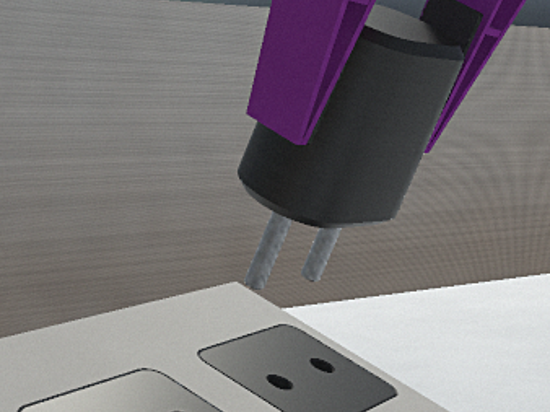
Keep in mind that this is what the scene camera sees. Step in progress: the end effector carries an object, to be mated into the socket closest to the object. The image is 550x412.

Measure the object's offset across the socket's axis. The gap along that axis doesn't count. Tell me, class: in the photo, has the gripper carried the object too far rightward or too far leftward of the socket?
It has carried it too far leftward.
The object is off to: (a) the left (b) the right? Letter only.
a
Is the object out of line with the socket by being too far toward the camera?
Yes
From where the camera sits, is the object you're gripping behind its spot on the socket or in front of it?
In front
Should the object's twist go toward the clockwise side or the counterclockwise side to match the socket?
counterclockwise
